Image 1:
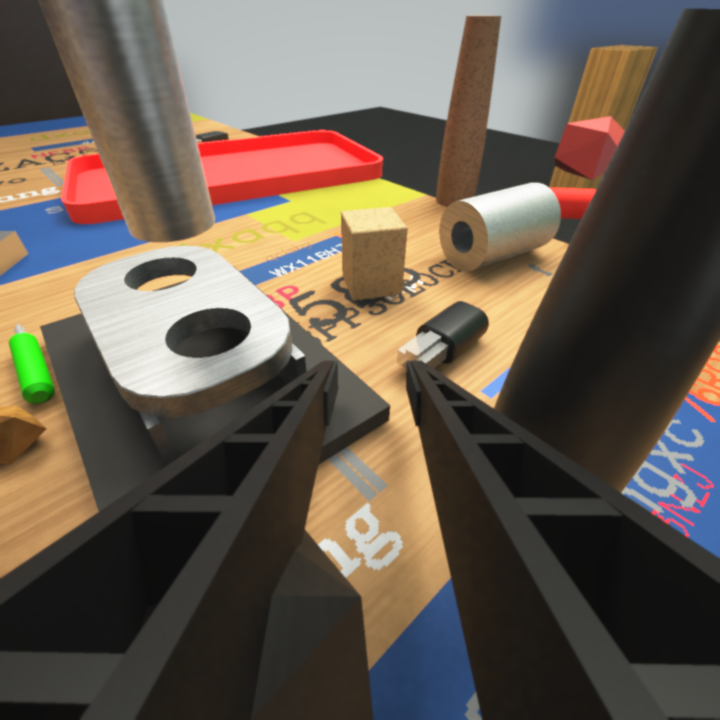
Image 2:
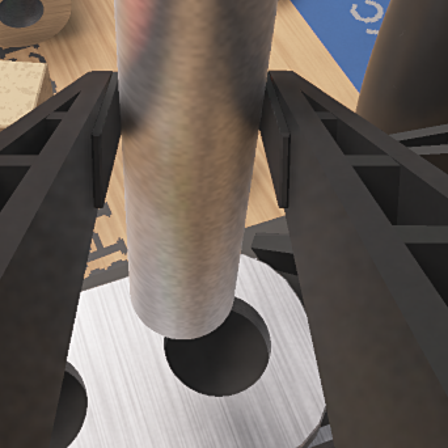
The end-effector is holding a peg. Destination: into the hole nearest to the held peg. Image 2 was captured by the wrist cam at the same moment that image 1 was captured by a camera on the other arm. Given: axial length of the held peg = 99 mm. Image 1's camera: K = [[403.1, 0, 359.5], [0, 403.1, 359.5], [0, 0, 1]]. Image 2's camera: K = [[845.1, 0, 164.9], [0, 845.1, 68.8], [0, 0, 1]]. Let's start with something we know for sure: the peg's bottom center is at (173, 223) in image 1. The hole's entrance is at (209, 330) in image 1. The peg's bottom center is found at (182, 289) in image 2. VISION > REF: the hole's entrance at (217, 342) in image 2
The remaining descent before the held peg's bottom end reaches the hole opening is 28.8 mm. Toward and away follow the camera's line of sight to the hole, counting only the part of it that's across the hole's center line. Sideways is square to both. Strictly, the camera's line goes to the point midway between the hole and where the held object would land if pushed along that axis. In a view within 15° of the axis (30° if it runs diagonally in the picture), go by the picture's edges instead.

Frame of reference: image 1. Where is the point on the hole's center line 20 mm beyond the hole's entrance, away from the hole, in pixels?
(190, 268)

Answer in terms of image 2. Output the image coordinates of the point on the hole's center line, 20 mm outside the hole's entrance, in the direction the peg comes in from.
(219, 301)

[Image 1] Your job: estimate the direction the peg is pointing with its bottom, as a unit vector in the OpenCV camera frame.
[-0.02, 0.73, 0.68]

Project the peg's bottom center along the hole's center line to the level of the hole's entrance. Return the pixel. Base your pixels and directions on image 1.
(202, 317)

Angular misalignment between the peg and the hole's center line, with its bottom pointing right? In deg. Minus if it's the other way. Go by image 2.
-2

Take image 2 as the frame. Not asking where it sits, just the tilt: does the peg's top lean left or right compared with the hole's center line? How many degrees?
2° right

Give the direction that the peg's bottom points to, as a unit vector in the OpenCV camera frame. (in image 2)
[-0.01, 0.66, 0.75]

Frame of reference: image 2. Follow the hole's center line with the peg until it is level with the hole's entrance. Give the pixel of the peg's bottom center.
(183, 349)

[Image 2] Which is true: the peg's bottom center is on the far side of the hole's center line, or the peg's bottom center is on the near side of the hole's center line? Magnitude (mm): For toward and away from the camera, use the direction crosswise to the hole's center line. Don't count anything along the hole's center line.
1.9 mm to the near side

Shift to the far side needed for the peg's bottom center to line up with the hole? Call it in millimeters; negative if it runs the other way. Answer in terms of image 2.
1.9

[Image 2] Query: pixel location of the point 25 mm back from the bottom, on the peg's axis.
(185, 221)

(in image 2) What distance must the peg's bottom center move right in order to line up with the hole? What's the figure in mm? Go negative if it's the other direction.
7.5

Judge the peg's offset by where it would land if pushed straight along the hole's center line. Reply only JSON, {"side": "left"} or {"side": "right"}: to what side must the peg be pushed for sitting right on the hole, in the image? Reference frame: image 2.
{"side": "right"}

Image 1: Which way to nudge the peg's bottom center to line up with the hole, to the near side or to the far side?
near side

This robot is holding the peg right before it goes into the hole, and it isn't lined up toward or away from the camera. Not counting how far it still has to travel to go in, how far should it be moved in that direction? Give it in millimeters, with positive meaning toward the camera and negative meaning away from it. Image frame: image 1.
+7.6 mm
